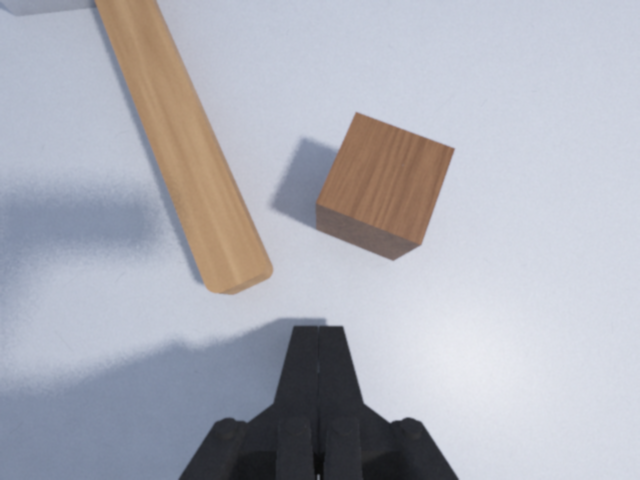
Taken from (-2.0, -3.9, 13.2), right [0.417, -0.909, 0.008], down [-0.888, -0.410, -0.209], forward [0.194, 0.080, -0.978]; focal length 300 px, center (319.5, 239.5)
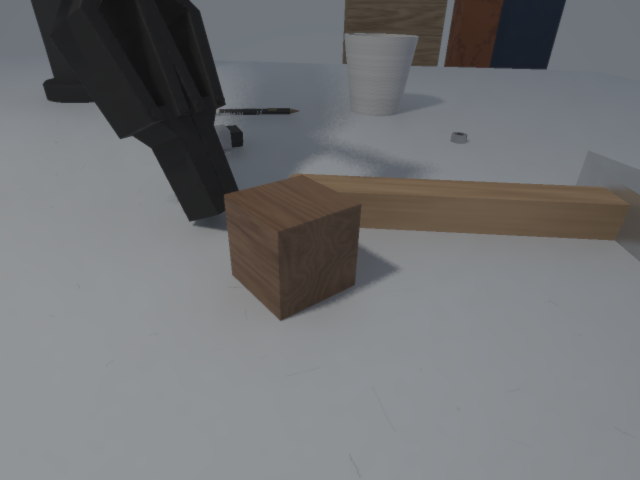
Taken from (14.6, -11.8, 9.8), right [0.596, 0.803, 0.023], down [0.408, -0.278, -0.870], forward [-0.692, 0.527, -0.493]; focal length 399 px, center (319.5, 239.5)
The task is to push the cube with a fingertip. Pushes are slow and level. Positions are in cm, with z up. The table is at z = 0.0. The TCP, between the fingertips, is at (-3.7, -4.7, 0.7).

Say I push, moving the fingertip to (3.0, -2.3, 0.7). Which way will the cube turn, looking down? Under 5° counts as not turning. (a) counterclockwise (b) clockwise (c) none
b

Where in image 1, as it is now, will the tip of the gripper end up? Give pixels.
(332, 184)

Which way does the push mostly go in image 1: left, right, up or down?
up

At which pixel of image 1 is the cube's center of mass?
(376, 194)
